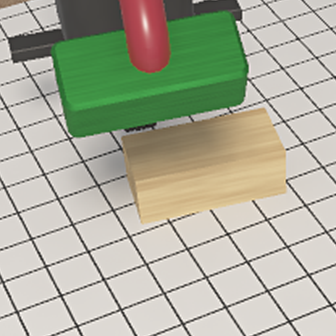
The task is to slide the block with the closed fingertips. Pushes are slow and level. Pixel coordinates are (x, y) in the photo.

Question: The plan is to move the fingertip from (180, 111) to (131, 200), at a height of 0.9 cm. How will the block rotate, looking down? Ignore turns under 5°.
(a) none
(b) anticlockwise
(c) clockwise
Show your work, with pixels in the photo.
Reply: In the photo, it goes mostly down.
The center of mass is at (204, 164). Projected to the push's height, it's at (204, 170).
The push's line passes left of the center of mass.
Pushing down, left of the center of mass, turns it counterclockwise.
Answer: b
